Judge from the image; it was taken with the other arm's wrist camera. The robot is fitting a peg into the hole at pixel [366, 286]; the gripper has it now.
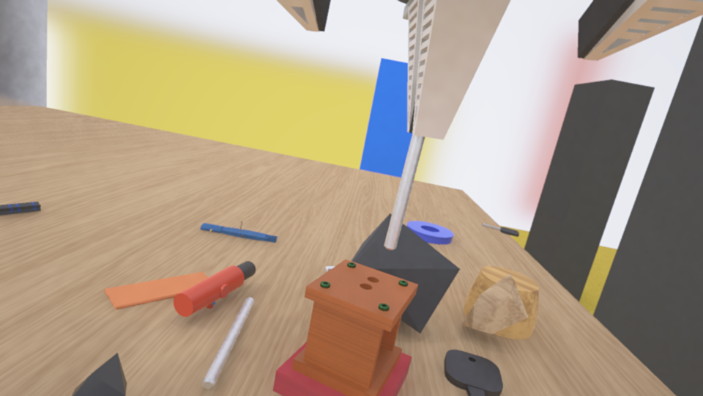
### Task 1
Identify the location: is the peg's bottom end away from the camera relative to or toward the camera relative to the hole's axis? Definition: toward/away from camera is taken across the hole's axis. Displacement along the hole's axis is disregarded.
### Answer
away

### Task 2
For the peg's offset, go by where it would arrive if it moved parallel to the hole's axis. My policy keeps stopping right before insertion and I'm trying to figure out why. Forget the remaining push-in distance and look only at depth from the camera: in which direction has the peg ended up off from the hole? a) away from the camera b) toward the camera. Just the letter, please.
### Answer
a

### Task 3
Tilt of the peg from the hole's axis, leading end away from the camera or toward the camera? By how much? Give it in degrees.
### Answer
1° toward

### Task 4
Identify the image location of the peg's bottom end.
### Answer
(389, 248)

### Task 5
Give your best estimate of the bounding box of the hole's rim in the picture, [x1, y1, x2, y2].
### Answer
[359, 283, 372, 289]

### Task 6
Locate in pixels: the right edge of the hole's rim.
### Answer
(372, 288)

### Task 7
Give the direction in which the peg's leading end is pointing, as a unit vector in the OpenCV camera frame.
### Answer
[-0.22, 0.95, 0.21]

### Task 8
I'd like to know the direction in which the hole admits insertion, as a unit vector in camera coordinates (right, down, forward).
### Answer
[-0.19, 0.96, 0.23]

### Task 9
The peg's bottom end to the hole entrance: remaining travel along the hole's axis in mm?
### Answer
17.0 mm

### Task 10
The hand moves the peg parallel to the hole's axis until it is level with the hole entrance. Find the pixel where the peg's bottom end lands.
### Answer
(381, 286)

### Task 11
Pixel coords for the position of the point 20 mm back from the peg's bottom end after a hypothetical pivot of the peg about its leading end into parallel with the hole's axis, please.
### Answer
(399, 202)
